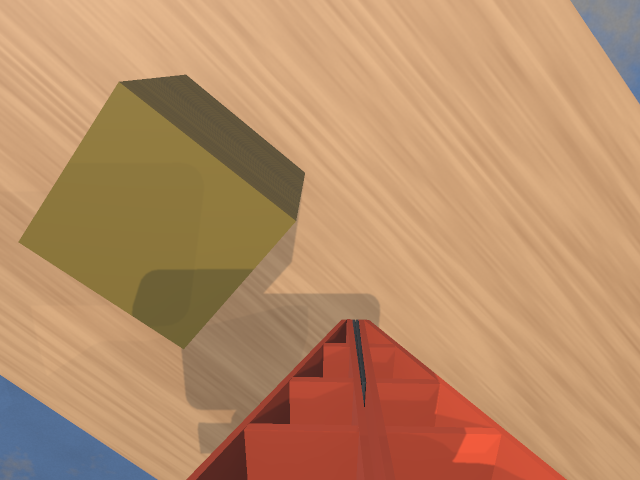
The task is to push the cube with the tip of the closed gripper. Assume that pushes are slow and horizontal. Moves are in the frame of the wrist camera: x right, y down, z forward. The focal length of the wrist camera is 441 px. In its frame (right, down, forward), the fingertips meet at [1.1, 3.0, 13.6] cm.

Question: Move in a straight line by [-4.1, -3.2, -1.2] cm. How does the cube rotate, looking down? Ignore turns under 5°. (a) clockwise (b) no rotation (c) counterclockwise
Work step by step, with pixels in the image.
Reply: The push goes from [354, 337] to [211, 234].
In the image, it goes mostly left.
The center of mass is at [184, 201]. Projected to the push's height, it's at [175, 211].
The push's line passes through the center of mass.
Pushing left, through the center of mass, slides it with almost no turn.
Answer: b

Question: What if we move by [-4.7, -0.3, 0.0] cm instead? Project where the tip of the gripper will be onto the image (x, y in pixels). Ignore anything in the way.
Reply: [202, 327]

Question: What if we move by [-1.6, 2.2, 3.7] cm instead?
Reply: [307, 374]

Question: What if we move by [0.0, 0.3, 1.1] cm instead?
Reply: [351, 338]

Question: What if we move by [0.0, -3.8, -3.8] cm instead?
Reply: [367, 205]
